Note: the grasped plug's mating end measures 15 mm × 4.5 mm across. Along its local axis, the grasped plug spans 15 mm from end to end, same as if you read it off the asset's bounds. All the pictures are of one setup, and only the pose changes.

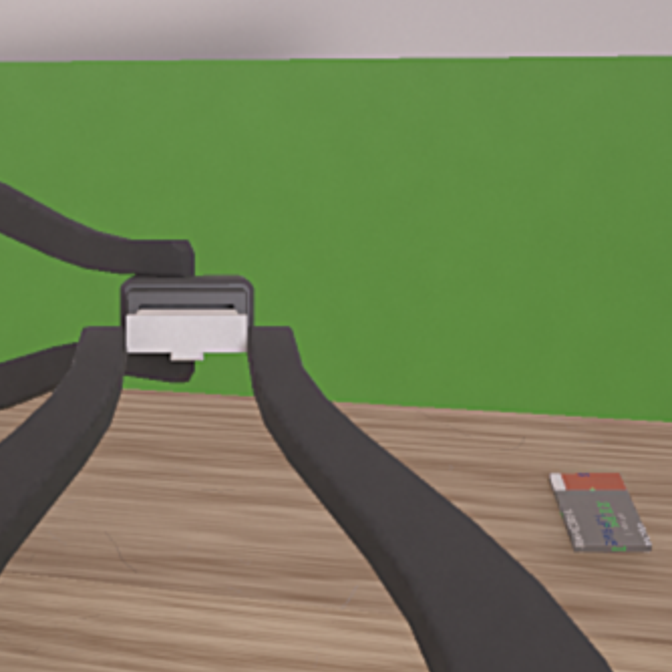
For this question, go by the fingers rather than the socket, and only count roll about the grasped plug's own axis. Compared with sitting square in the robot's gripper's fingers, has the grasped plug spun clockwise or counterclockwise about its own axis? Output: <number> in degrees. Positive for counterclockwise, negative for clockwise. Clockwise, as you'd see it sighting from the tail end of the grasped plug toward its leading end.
0
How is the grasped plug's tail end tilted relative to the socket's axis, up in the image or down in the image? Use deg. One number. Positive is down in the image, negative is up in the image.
0
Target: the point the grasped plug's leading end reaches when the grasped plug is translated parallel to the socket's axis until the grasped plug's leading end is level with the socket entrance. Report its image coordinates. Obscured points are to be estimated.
(186, 318)

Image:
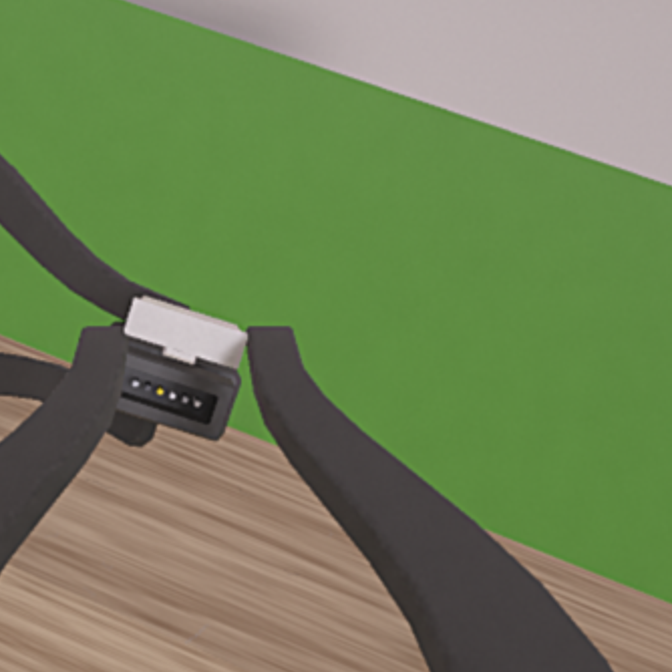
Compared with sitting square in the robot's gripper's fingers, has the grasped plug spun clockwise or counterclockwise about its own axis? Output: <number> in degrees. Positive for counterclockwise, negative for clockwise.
-18
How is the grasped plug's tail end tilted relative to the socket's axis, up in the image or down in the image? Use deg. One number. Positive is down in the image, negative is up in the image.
-2
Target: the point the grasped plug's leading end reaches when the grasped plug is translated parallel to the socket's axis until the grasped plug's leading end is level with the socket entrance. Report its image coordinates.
(185, 324)

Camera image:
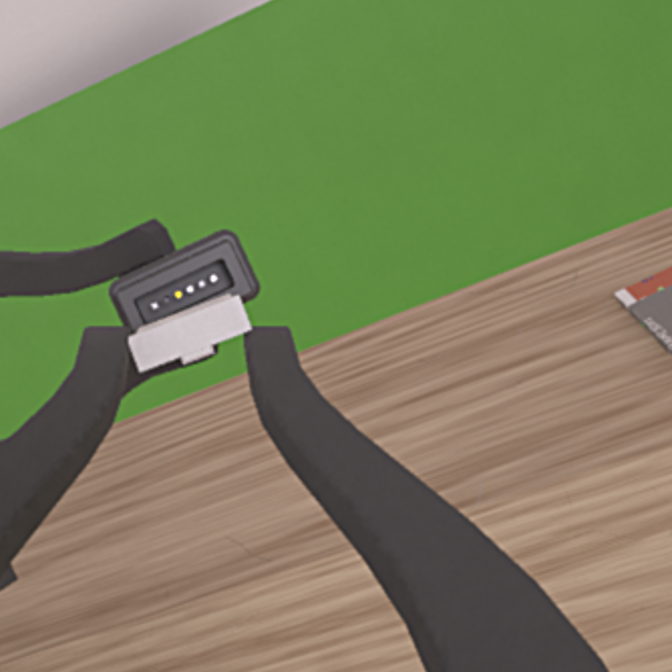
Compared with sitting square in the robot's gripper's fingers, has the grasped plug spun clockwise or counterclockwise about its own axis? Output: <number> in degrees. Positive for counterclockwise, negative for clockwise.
21
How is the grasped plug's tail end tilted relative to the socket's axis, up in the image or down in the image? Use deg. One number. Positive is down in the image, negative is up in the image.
0
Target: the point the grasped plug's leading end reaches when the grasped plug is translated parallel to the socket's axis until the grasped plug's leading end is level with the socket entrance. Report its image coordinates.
(189, 323)

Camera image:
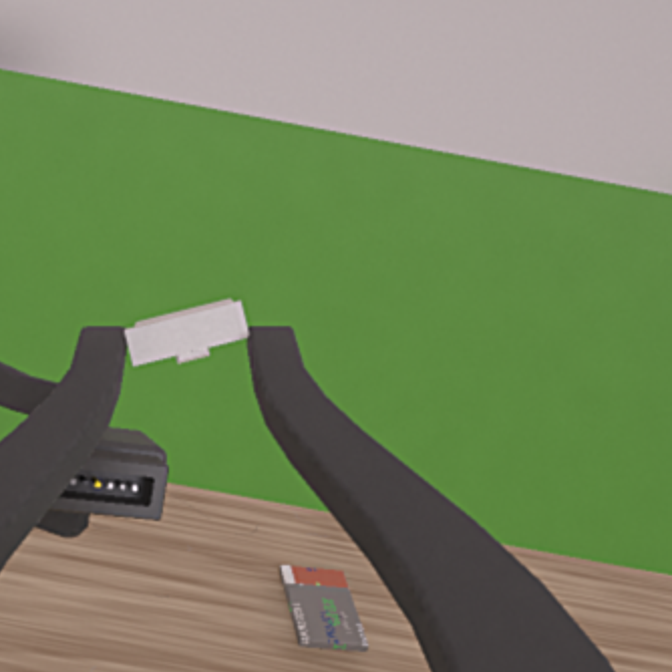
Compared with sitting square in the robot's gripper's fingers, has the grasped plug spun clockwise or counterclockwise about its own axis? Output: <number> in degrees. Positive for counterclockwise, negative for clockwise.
14
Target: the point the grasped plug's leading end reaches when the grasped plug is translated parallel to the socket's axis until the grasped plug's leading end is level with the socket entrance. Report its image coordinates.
(172, 319)
